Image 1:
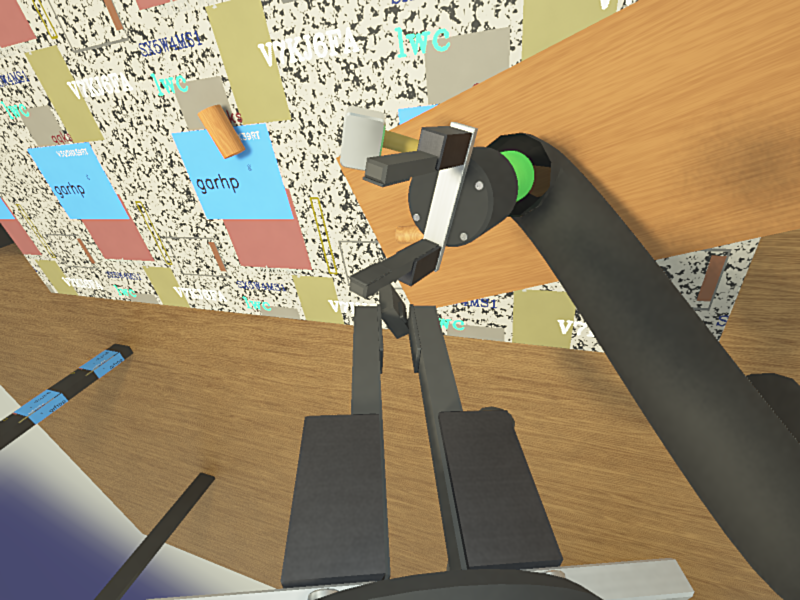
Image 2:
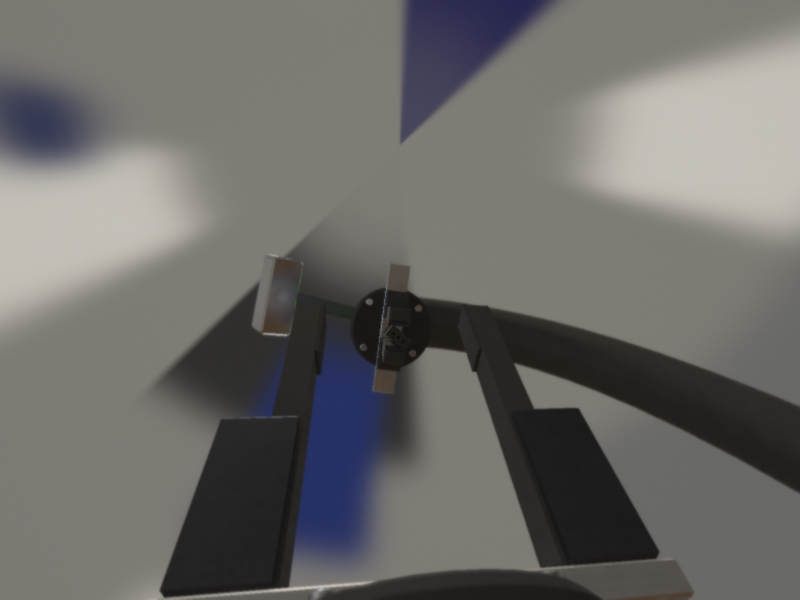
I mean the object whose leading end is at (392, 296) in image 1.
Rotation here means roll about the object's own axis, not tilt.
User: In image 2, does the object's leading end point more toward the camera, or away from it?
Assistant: Toward
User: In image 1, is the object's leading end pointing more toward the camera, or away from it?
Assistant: Away
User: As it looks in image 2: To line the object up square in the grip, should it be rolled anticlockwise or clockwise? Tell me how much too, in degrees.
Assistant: 32° anticlockwise
